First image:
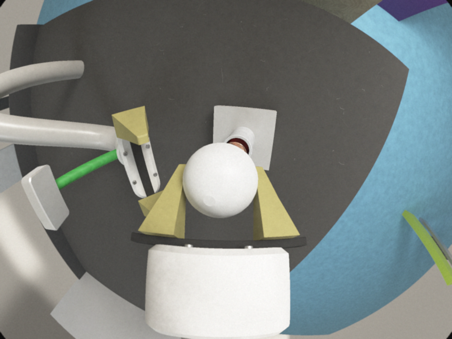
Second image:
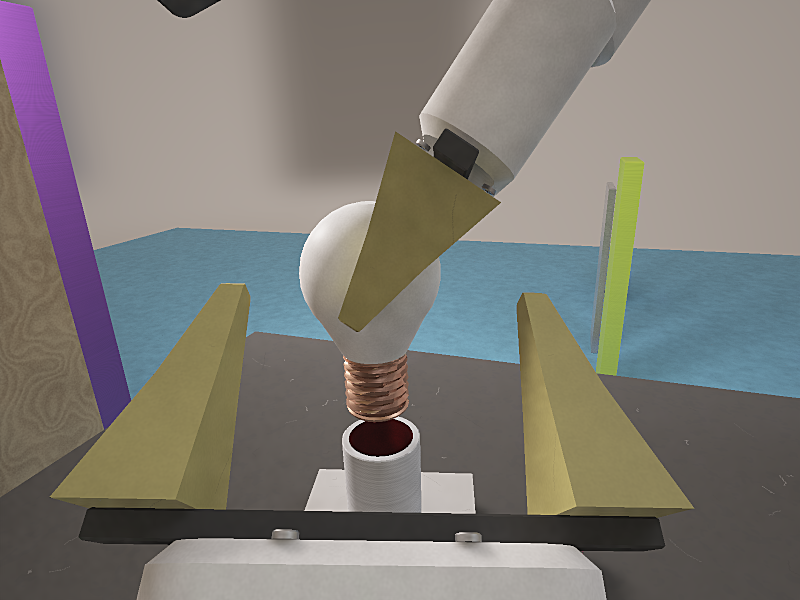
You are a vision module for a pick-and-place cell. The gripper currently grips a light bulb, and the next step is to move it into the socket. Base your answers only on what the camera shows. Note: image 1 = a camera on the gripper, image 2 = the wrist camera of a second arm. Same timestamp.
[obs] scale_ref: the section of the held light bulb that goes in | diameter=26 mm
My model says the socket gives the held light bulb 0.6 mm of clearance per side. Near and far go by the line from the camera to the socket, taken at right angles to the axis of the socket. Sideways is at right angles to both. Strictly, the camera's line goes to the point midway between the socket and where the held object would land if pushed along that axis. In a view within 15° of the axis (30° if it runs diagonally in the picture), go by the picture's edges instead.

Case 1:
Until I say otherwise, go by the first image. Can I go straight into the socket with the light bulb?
Not yet. Shift the light bulb 0.5 mm to the far side. Then push it straight in.
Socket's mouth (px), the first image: (236, 150)
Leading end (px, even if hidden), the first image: (234, 153)
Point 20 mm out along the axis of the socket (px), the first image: (233, 156)
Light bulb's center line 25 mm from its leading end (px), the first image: (229, 163)
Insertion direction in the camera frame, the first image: [0.21, -0.40, 0.89]
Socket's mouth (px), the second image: (381, 436)
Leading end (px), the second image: (378, 405)
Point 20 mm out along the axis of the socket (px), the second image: (378, 394)
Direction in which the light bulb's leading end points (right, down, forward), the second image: [0.03, 0.94, 0.34]
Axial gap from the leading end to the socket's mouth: 14.8 mm
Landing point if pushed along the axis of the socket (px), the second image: (379, 436)
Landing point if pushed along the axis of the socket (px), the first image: (236, 149)
